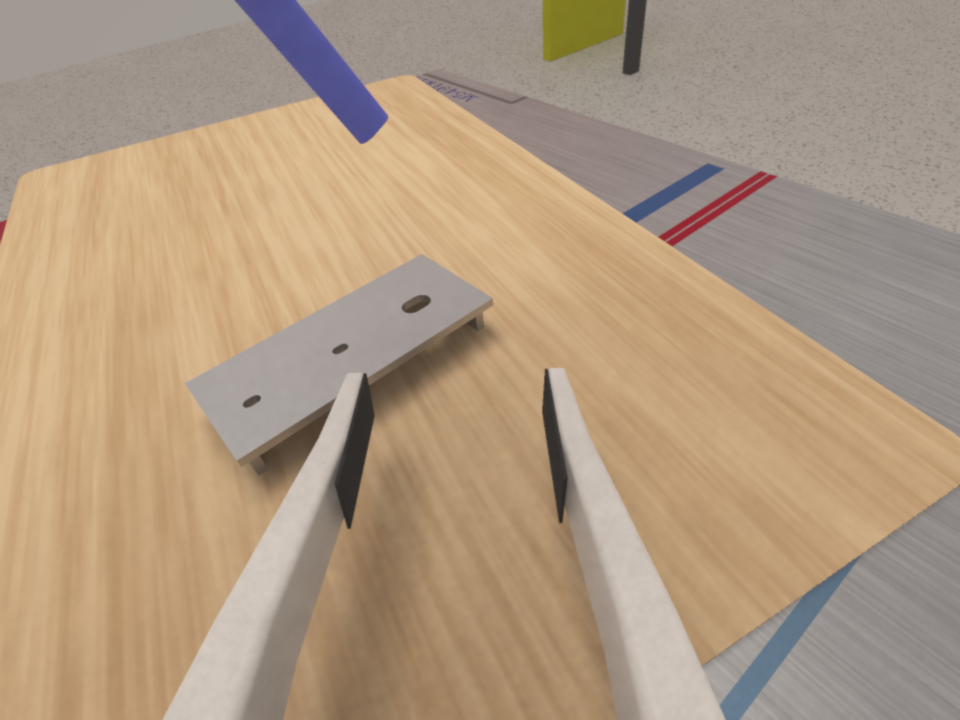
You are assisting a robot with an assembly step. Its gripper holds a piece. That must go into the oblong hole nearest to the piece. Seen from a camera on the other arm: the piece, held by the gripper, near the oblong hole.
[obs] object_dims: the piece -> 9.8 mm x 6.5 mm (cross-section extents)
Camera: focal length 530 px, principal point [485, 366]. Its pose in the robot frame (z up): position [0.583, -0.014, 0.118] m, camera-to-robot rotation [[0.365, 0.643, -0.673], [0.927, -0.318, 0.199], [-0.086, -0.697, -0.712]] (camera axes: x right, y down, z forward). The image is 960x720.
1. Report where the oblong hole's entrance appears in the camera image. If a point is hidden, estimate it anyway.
[416, 303]

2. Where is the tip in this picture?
[374, 130]

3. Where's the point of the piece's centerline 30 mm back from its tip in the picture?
[275, 11]

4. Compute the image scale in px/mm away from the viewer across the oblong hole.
1.9

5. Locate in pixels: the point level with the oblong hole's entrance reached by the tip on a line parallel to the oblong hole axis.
[415, 306]

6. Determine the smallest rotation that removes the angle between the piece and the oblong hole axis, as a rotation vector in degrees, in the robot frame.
[-28, 7, 0]

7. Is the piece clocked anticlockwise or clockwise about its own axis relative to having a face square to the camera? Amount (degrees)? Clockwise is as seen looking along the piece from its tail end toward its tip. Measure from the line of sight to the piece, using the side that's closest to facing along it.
Anticlockwise, 19 deg

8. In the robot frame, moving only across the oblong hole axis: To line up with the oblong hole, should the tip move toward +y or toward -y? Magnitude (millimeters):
+y, 1 mm

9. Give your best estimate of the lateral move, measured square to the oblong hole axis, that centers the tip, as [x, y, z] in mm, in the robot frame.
[-1.3, 0.6, 0.0]

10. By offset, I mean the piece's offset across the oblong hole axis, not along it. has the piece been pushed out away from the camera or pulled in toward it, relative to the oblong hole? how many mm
pulled in toward the camera, 1 mm

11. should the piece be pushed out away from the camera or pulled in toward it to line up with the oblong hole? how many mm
pushed out away from the camera, 1 mm

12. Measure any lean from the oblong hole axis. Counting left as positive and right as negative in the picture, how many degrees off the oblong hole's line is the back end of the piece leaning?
29°
